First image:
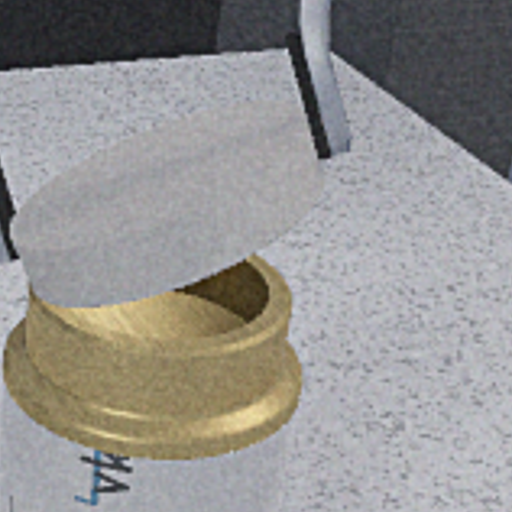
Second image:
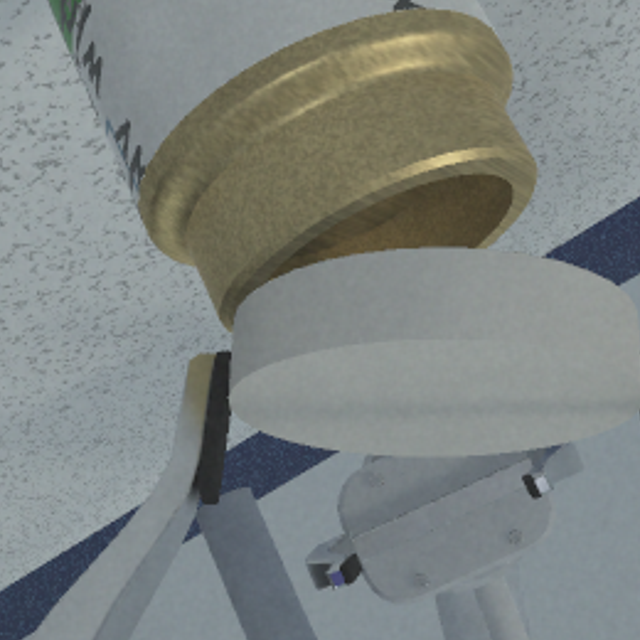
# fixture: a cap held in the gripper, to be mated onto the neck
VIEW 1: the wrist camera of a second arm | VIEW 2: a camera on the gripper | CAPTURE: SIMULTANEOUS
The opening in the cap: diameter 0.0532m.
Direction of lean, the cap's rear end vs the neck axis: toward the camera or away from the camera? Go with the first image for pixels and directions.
Away
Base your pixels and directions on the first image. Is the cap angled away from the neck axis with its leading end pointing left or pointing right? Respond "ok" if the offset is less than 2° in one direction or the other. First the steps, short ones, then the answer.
Leading end at [175, 229]
10 mm back along its center line: [157, 180]
If it were straight, that would be at [181, 179]
The difference has a component of 23.7 px left
At about 5.49 px/mm, that's 23.7 / 5.49 = 4.3 mm
Its rear end leans asin(4.3 / 10) = 25° that way, so its leading end points right
=> Right
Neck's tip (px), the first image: [160, 283]
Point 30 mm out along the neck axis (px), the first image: [176, 135]
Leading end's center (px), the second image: [434, 330]
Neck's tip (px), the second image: [386, 257]
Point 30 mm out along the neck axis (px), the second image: [480, 441]
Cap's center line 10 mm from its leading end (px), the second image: [435, 397]
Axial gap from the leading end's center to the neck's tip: 12.5 mm
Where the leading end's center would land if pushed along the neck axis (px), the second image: [396, 257]
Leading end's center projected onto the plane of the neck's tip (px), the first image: [169, 289]
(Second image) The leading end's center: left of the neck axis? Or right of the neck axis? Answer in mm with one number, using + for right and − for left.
1.4
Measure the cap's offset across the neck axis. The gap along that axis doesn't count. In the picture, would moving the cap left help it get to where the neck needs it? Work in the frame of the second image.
Yes
